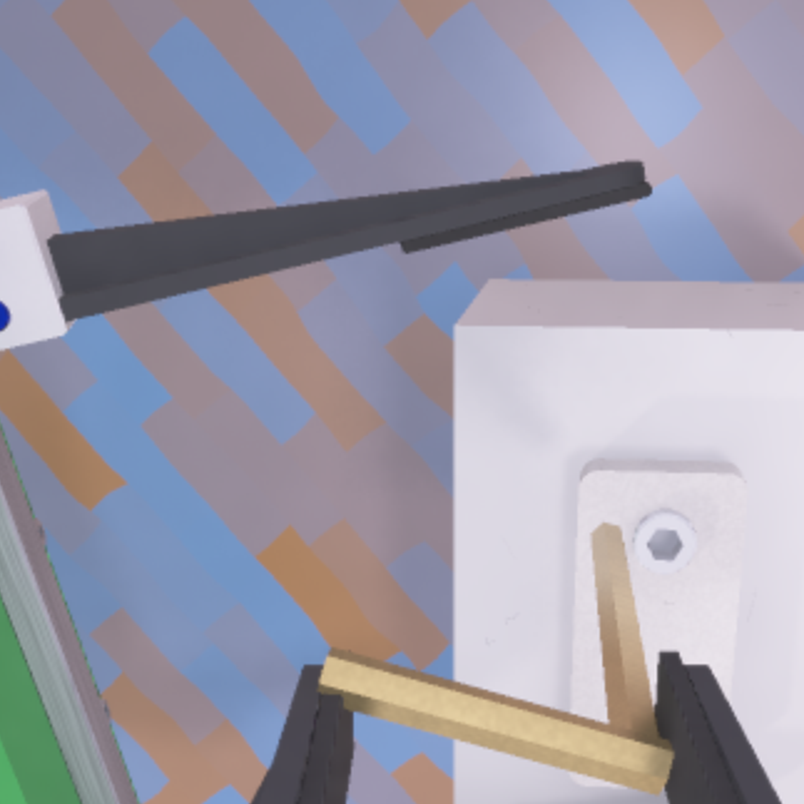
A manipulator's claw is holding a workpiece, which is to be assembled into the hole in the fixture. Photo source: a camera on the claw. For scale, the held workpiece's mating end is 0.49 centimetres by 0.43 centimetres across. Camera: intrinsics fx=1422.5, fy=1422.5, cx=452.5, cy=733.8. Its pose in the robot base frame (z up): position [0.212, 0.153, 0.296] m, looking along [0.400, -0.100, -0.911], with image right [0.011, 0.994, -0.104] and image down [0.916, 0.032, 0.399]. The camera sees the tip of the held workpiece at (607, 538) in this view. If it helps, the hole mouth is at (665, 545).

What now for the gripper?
Swing the workpiece's rear end 2° to the left, pivoting on its leading end. Turn it 15° anticlockwise, as seen from its rear end. Shift the workpiece 8.4 mm to the right and 8.0 mm away from the viewer. Then guide it straight in.

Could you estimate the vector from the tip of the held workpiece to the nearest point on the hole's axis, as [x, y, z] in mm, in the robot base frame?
[7.3, 9.1, 0.0]

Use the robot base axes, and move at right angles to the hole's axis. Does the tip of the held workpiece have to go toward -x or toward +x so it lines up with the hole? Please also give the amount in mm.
7.3 mm +x
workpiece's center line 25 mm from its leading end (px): (614, 586)
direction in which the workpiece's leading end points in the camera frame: [0.07, -0.37, 0.93]
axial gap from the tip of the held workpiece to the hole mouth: 22.4 mm
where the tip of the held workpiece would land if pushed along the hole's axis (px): (608, 498)
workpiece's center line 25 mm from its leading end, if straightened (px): (606, 593)
